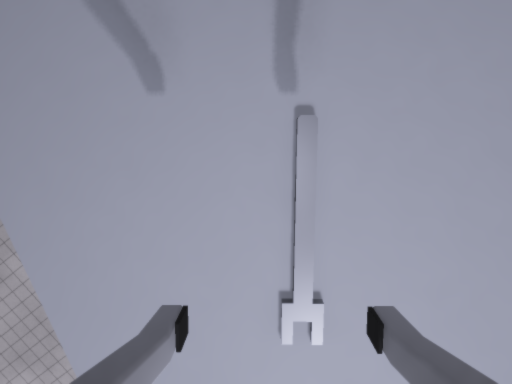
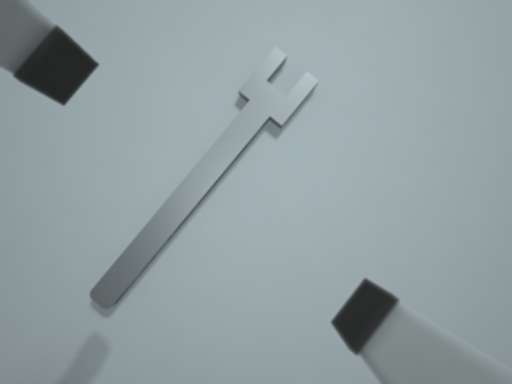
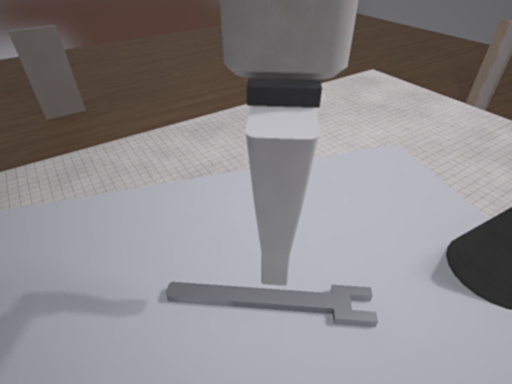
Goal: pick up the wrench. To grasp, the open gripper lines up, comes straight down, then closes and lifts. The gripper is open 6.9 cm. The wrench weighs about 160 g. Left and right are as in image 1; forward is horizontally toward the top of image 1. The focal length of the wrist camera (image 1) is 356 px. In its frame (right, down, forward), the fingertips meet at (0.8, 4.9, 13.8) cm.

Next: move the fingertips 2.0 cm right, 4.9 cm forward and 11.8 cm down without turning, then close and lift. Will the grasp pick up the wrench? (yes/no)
yes

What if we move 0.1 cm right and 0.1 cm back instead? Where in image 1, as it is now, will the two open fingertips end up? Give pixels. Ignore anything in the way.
(191, 321) and (369, 322)

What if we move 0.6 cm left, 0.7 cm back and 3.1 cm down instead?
(189, 300) and (334, 300)

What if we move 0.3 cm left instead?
(179, 318) and (357, 319)

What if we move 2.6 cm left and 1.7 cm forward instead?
(120, 276) and (300, 277)

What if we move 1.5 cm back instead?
(189, 354) and (364, 356)

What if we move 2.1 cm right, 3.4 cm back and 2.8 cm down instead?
(245, 356) and (390, 357)

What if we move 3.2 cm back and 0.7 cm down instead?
(194, 382) and (358, 383)
